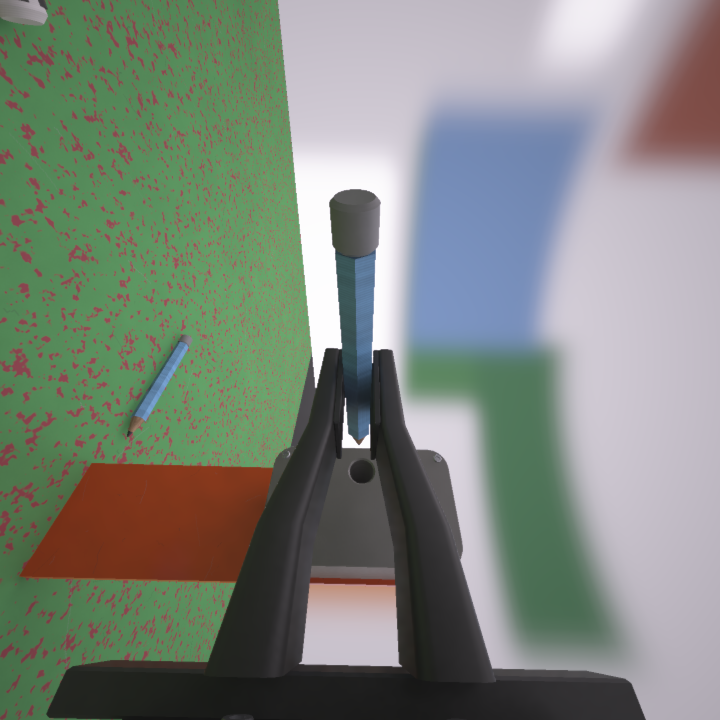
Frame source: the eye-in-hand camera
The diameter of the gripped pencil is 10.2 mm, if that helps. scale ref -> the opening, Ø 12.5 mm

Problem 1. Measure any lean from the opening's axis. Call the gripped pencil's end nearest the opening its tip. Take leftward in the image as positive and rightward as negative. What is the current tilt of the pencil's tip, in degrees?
-2°
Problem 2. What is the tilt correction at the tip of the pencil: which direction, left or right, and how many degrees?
Left, 2°
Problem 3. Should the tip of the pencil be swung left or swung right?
It should be swung left.
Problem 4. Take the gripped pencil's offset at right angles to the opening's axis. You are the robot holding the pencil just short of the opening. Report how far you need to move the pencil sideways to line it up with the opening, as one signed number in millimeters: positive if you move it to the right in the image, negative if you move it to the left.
+2 mm
